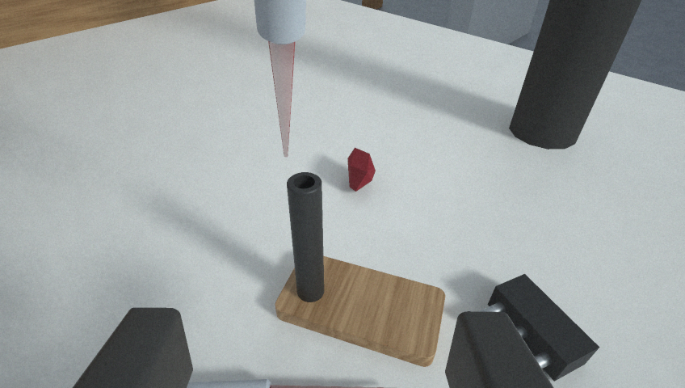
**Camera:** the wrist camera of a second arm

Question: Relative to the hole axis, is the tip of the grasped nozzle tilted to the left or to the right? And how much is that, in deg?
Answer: left, 2°

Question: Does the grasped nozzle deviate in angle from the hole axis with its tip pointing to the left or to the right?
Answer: left

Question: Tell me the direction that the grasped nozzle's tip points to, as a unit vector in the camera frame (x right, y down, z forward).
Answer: [-0.09, 0.50, 0.86]

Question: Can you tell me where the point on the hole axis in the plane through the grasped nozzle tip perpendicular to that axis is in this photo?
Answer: (302, 155)

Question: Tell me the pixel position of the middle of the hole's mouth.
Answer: (304, 181)

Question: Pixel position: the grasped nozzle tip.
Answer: (285, 155)

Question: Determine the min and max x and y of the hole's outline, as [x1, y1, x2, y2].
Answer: [293, 175, 314, 188]

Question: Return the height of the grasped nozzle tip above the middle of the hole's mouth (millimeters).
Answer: 11 mm

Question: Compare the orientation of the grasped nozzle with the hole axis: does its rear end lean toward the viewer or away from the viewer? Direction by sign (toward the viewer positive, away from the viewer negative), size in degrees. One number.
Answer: +20

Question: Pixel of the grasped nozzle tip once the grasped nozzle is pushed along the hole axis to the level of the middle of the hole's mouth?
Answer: (288, 182)

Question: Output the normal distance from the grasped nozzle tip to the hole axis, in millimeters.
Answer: 5 mm
